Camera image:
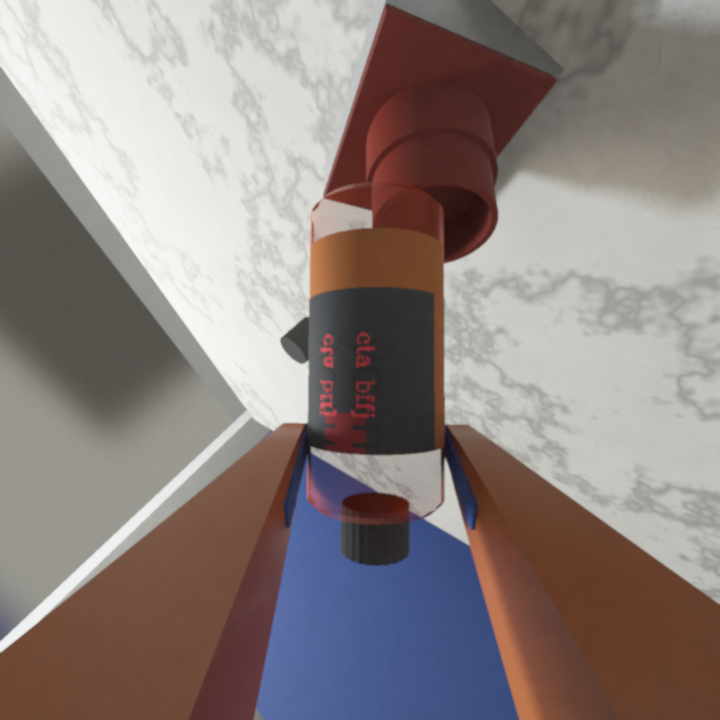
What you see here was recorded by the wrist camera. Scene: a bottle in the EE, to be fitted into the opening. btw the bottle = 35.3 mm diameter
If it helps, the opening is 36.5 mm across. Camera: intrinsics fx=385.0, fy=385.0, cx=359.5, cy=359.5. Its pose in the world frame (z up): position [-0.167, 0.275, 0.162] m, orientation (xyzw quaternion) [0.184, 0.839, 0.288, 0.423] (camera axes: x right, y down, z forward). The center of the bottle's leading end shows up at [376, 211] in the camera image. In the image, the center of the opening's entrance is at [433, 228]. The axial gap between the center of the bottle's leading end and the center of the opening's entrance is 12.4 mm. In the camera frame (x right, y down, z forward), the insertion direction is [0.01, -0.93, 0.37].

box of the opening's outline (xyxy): [378, 185, 491, 262]
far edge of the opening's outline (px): [432, 262]
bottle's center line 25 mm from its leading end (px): [376, 303]
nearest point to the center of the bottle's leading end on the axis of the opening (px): [436, 259]
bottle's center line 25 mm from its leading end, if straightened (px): [377, 291]
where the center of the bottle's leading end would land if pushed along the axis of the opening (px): [376, 176]
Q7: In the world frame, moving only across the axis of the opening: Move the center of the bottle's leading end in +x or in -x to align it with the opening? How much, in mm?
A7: 5 mm +x
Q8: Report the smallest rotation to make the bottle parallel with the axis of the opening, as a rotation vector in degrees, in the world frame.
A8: [11, -10, 11]
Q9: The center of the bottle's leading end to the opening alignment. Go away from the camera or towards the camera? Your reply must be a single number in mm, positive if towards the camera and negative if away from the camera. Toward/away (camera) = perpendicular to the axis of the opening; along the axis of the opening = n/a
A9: -24
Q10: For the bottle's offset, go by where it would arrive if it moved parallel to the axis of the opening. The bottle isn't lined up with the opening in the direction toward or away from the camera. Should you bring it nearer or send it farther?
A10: Farther
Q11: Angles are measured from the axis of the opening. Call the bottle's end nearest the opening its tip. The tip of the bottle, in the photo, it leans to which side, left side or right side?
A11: right
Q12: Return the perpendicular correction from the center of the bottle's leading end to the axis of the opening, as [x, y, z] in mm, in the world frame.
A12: [5.0, 23.5, -16.2]
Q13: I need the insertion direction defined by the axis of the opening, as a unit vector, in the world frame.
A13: [0.24, -0.58, -0.77]
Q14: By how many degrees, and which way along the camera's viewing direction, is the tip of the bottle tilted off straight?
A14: 19° toward the camera
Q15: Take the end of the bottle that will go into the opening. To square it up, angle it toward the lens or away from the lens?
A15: Away from the lens
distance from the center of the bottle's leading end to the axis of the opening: 29 mm
